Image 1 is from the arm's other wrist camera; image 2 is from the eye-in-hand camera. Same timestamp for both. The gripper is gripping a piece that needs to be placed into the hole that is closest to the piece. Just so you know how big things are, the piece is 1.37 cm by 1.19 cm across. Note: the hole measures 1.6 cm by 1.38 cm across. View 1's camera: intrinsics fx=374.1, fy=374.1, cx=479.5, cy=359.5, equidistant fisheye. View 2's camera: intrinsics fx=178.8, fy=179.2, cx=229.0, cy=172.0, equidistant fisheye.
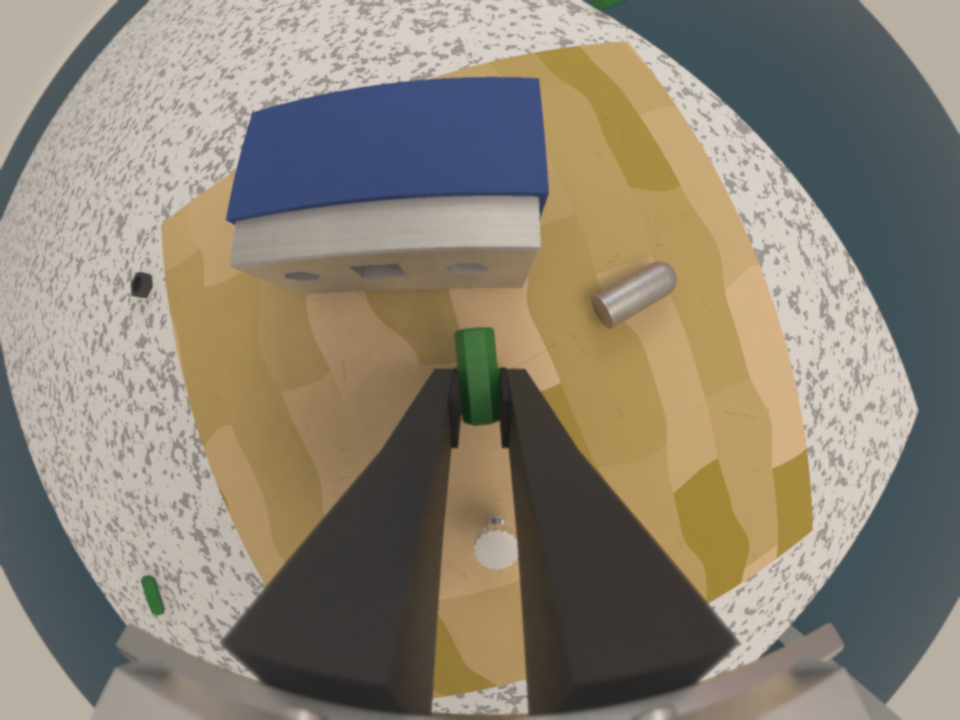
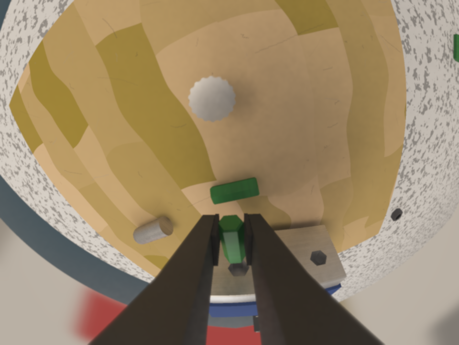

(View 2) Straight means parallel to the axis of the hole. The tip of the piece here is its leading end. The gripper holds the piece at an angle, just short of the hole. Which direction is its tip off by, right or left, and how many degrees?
Right, 5 degrees

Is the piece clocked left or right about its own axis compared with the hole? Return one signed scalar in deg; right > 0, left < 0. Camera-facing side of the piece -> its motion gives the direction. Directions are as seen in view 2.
-1

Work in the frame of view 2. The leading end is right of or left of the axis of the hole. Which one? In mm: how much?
left, 2.4 mm

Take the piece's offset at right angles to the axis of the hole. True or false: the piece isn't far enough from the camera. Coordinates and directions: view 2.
True
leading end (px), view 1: [473, 328]
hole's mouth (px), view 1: [467, 268]
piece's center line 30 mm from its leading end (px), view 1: [482, 416]
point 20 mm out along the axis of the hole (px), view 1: [466, 325]
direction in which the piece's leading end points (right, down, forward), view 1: [-0.09, -1.00, -0.02]
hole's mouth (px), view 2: [238, 267]
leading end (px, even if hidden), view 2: [235, 255]
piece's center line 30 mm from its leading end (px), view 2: [230, 225]
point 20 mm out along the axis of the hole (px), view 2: [239, 254]
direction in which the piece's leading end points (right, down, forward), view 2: [0.11, 0.85, 0.51]
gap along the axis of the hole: 21.3 mm
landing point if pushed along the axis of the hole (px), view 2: [235, 269]
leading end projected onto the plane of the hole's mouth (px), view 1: [474, 267]
